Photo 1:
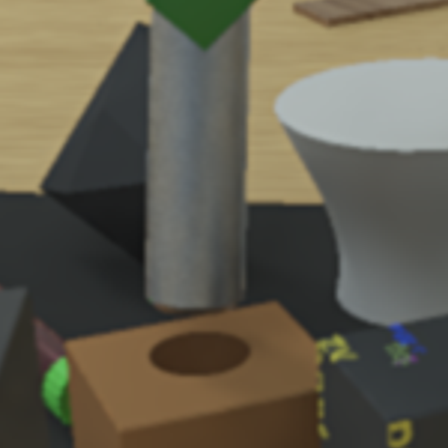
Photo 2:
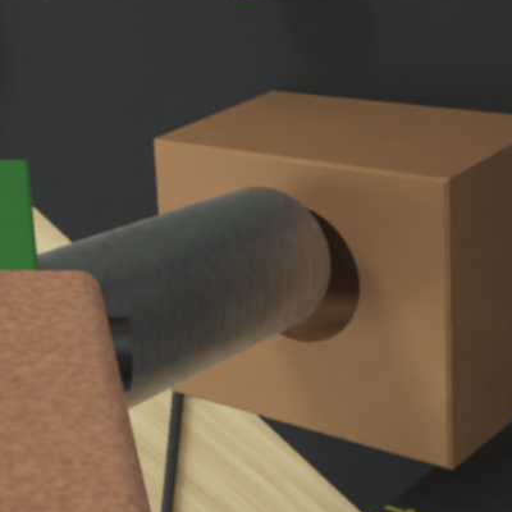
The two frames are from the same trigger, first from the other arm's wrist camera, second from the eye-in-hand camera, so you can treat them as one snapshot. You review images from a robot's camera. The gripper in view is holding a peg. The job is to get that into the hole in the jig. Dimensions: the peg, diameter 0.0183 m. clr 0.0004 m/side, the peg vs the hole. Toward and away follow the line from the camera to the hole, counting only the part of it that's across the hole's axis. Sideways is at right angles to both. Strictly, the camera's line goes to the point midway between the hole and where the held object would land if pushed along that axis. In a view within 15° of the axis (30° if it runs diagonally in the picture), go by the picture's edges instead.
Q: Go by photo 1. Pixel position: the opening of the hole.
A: (199, 353)

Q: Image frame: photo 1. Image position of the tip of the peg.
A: (194, 305)

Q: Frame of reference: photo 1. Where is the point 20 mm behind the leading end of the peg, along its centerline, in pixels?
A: (196, 201)

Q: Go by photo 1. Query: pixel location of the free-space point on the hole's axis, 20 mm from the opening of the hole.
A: (193, 255)

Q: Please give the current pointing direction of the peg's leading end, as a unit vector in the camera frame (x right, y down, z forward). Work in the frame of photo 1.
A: [-0.03, 1.00, 0.07]

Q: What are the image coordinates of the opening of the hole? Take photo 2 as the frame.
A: (294, 273)

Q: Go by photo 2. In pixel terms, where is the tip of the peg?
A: (268, 255)

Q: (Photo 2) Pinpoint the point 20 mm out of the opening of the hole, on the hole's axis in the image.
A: (204, 323)

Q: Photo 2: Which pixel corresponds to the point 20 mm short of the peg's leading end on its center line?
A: (191, 287)

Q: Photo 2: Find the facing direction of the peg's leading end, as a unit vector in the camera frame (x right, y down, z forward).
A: [0.62, -0.14, 0.78]

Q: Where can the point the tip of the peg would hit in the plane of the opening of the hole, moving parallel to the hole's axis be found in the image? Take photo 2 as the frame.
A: (300, 238)

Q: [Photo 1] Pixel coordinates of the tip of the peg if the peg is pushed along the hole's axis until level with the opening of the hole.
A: (197, 341)

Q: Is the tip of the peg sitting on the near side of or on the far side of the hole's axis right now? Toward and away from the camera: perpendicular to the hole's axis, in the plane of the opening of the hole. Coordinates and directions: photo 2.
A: near side

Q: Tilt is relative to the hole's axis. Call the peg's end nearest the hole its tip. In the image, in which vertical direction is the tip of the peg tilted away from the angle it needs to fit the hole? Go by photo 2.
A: Down

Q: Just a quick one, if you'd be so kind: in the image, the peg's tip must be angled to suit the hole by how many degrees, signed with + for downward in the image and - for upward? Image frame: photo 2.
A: -3°

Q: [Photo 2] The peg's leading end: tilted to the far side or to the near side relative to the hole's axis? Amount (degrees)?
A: far side, 11°

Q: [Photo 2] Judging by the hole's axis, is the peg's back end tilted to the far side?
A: no

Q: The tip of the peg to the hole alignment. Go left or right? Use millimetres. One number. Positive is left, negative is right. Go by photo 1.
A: -0.3
